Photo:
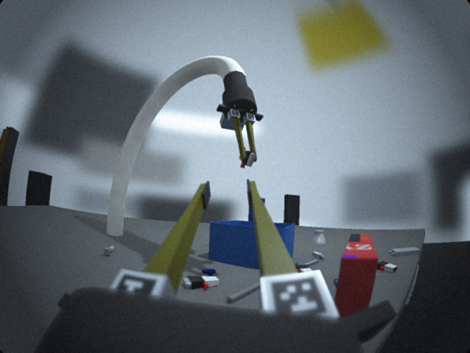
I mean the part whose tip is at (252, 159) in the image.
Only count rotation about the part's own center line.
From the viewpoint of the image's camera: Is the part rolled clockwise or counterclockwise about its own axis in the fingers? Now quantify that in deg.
Clockwise, 10 deg
